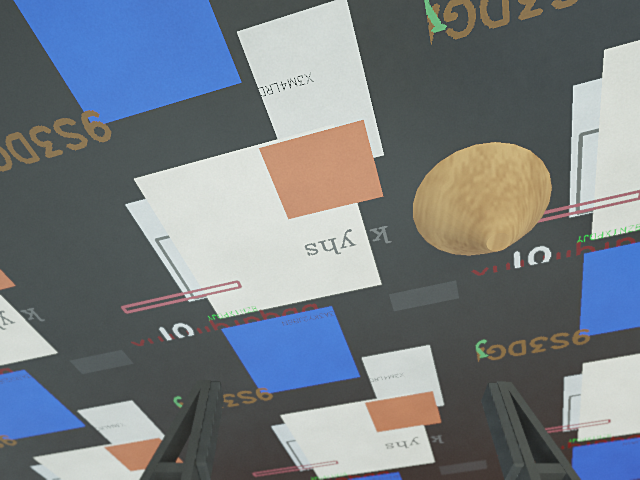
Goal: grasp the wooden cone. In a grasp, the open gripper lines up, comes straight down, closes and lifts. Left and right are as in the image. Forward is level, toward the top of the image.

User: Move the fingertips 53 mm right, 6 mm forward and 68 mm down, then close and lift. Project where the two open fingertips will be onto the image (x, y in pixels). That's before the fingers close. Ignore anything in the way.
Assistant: (407, 203) and (590, 205)

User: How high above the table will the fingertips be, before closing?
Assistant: 16 mm

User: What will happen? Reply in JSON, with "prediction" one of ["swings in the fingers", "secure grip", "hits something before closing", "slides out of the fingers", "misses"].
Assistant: {"prediction": "slides out of the fingers"}
